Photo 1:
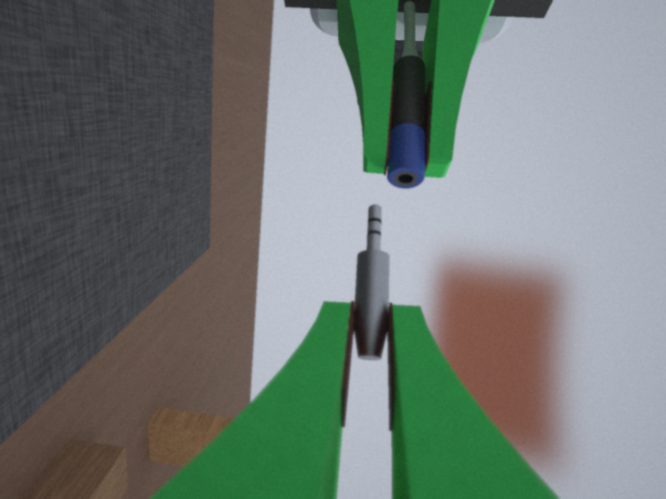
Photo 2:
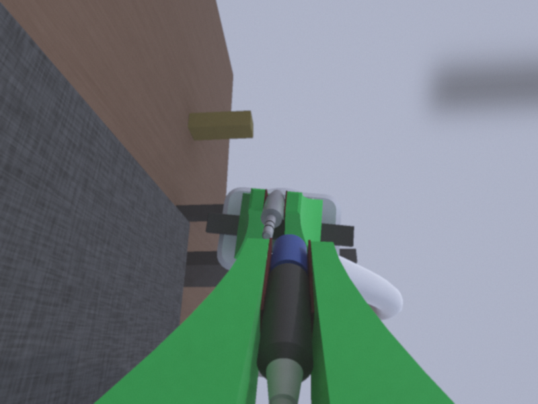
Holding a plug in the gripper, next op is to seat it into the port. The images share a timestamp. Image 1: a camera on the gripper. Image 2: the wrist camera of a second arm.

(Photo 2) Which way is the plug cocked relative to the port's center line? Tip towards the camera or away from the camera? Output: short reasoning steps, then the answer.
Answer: Tip at (266, 236)
30 mm back along its center line: (275, 202)
If it were straight, that would be at (273, 204)
The difference has a component of 2.3 px towards the camera
At about 2.27 px/mm, that's 2.3 / 2.27 = 1.0 mm
Its rear end leans asin(1.0 / 30) = 2° that way, so its tip points away from the camera
So: away

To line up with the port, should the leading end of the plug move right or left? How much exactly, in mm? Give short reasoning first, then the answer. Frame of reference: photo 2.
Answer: Tip at (266, 236), port at (289, 248)
Gap along the axis ≈ 10.5 mm
Pushed straight in, it lands at (264, 251)
Its miss has a component of 25.1 px left
Scale that way ≈ 3.35 px/mm
Offset = 25.1 / 3.35 = 7.5 mm
So: right, 7.5 mm

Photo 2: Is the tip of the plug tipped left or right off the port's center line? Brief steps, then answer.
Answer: Tip at (266, 236)
30 mm back along its center line: (275, 202)
If it were straight, that would be at (273, 204)
The difference has a component of 2.1 px right
At about 2.42 px/mm, that's 2.1 / 2.42 = 0.9 mm
Its rear end leans asin(0.9 / 30) = 2° that way, so its tip points left
So: left

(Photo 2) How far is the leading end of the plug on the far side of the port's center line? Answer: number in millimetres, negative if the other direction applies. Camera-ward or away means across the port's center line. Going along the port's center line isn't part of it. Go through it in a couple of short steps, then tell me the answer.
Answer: Photo 2: tip at (266, 236), port at (289, 248)
Photo 1: tip at (375, 206), port at (405, 178)
Let g be the gap along the axis, d the offset away from photo 2's camera, and s the offset to the right in photo 2
s ≈ -7.5 mm
In photo 2 it looks 3.8 mm out along the axis: 0.47 g - 0.88 d - 0.07 s = 3.8
In photo 1 it looks 7.1 mm out along the axis: 0.8 g - 0.6 d + 0.02 s = 7.1
Solving: g = 10.5 mm, d = 1.9 mm
So: 1.9

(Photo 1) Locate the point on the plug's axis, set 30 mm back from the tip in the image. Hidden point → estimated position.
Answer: (370, 321)

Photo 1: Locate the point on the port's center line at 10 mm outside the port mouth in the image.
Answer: (404, 210)

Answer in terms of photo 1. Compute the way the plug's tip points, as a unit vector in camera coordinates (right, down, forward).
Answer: [0.07, -0.90, 0.43]

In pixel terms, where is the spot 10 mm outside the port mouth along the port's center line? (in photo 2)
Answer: (290, 234)

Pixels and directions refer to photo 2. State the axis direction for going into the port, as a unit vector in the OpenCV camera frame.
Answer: [-0.07, 0.34, -0.94]

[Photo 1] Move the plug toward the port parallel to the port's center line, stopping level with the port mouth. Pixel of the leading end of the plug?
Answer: (377, 173)

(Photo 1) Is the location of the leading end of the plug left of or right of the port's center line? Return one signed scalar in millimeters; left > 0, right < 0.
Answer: 7.5

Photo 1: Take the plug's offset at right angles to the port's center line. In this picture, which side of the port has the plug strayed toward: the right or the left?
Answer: It has strayed toward the left.
